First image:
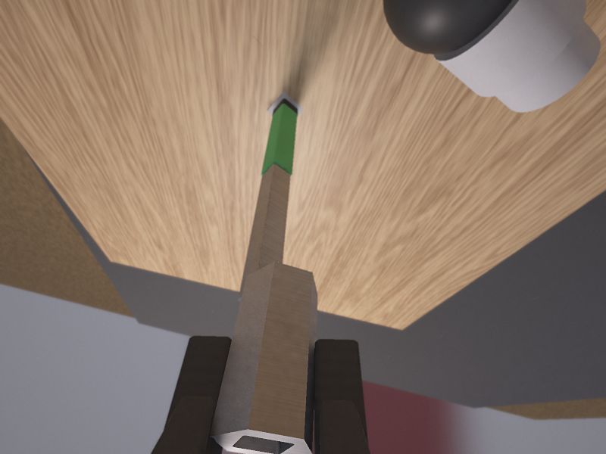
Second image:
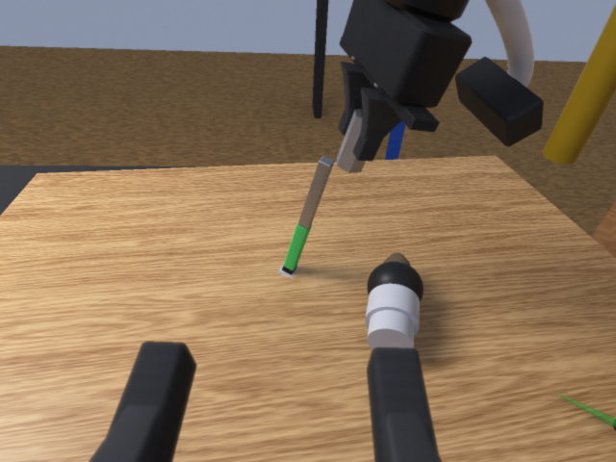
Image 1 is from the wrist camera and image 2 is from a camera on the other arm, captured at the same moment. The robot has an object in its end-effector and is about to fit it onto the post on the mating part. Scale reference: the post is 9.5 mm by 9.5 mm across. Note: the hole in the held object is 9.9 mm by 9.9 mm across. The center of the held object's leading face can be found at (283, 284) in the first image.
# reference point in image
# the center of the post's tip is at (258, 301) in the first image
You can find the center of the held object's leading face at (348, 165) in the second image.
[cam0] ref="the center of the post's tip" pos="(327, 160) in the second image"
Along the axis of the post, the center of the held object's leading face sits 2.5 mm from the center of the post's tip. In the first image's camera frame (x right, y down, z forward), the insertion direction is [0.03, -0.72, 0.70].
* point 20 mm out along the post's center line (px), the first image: (248, 367)
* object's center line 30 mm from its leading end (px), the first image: (267, 403)
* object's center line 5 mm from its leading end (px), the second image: (350, 159)
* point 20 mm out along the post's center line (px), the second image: (335, 136)
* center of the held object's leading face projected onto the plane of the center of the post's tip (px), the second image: (347, 168)
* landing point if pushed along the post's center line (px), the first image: (283, 277)
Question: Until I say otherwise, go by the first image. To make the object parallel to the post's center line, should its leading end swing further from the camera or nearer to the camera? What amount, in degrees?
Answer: nearer, 1°
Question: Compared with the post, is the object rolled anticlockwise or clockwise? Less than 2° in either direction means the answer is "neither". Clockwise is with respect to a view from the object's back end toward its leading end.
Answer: anticlockwise
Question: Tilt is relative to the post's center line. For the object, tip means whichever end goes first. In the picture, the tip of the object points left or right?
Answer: right
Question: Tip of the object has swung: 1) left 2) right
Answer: 2
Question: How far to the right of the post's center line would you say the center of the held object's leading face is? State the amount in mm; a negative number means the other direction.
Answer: 7
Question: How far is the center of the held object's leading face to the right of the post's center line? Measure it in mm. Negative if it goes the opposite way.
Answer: 7
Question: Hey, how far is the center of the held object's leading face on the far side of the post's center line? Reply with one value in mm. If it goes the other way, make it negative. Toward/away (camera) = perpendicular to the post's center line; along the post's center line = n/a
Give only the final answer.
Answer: -14
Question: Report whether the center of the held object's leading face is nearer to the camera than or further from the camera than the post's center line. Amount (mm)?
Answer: nearer, 14 mm
